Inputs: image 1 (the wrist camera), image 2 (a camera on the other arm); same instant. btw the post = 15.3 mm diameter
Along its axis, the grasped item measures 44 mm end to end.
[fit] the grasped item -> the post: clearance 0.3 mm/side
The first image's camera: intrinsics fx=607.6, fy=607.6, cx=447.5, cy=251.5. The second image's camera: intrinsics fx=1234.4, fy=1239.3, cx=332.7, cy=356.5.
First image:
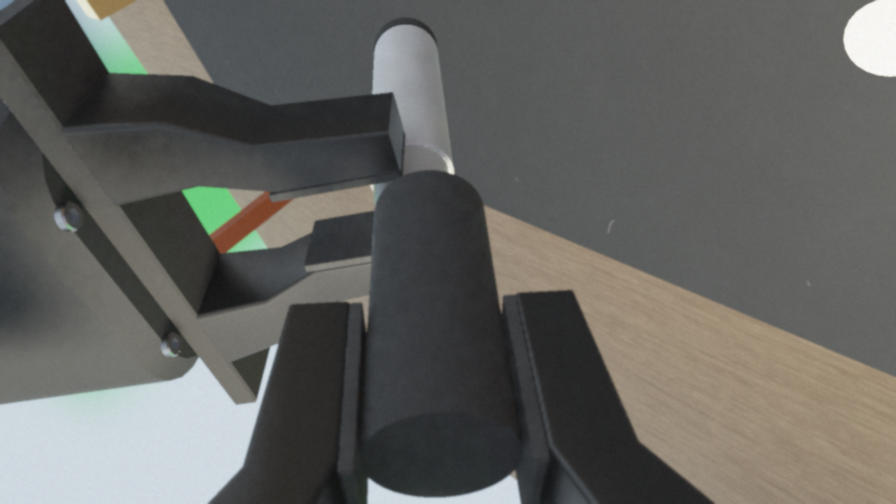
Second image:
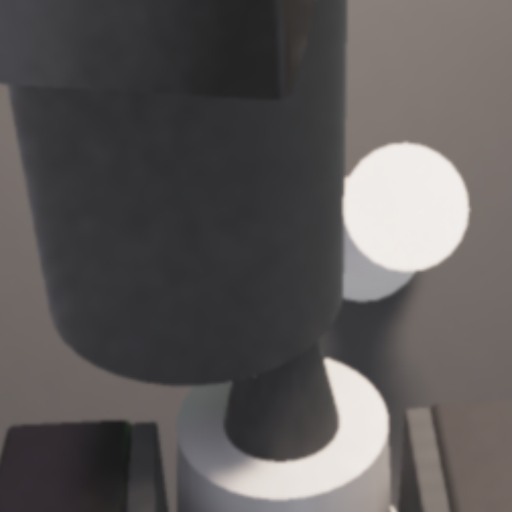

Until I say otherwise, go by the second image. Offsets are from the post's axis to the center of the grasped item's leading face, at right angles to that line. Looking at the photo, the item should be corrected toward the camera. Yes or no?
Yes
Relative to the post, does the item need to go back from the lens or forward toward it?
Forward toward the lens, 3.9 mm.
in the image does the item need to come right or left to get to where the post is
right
